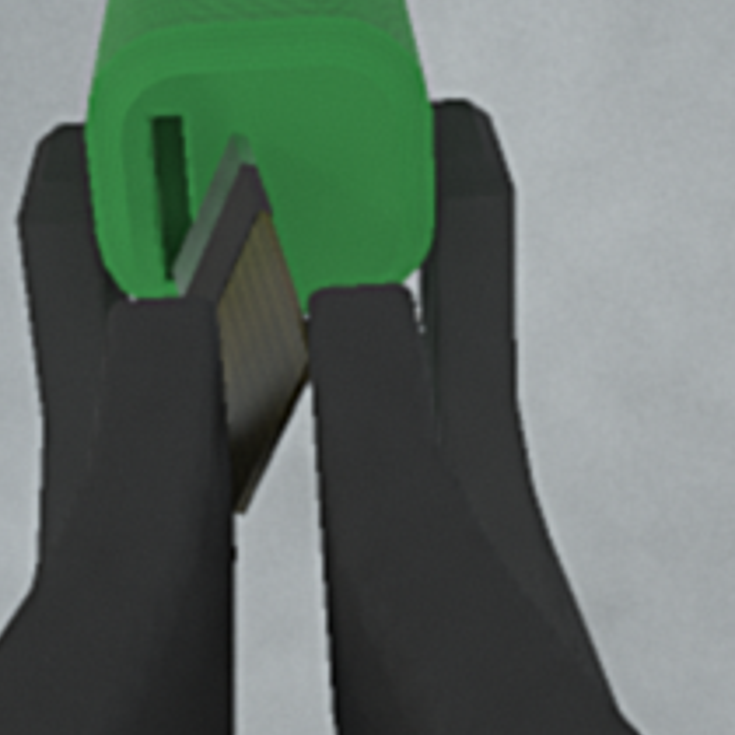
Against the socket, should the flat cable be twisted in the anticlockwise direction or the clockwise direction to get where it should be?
anticlockwise
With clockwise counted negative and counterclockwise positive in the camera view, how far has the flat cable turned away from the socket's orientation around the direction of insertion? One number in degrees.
-25°
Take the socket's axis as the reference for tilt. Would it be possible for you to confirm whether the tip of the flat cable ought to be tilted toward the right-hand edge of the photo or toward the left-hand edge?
It ought to be tilted toward the right-hand edge.
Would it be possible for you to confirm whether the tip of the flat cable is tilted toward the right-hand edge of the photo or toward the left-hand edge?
It is tilted toward the left-hand edge.
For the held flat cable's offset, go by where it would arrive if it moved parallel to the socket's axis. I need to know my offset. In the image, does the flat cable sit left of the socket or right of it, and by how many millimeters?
Right of it, 2.3 mm
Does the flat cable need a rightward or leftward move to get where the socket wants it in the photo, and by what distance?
Leftward, 2.3 mm
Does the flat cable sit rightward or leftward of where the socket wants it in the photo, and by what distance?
Rightward, 2.3 mm
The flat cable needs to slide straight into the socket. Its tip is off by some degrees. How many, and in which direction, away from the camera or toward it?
6 degrees, toward the camera.
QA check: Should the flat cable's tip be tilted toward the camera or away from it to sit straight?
The tip should be tilted 6° away from the camera.
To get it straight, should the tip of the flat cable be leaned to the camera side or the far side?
Lean it 6° to the far side.
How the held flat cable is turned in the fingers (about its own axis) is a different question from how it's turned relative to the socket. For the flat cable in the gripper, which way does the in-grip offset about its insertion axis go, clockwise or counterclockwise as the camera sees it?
clockwise
